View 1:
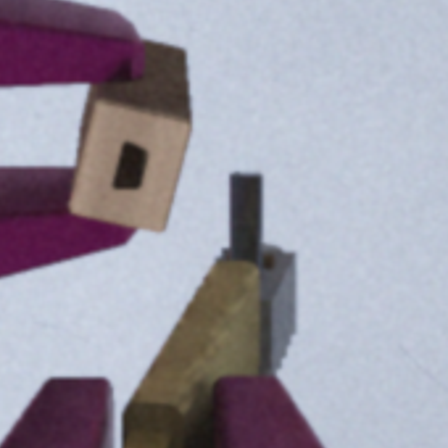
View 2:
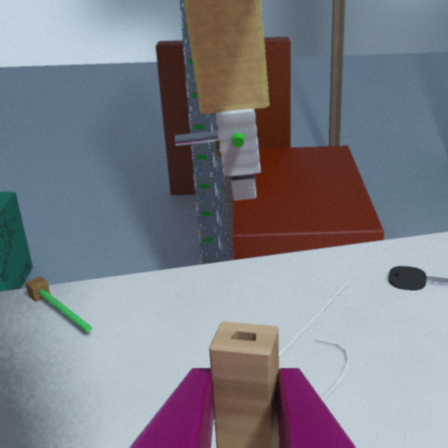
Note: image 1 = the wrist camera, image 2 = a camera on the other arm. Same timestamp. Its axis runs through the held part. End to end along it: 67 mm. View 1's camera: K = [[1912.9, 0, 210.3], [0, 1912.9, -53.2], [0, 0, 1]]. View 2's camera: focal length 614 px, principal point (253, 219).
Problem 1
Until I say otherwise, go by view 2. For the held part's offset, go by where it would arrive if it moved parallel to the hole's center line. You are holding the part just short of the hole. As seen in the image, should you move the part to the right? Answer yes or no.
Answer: No

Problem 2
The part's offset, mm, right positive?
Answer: 1 mm

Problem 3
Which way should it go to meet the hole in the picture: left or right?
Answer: Left

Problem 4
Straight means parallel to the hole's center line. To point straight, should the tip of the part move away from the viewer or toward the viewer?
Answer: toward

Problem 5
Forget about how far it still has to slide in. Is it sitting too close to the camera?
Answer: No

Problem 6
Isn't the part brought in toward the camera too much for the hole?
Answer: No

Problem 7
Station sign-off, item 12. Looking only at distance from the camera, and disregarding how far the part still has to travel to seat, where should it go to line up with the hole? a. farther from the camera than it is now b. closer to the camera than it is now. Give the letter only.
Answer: b

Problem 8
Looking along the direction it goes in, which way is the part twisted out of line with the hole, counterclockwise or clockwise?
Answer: It's twisted 14° counterclockwise out of line.

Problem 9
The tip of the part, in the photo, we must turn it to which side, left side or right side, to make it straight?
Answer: left
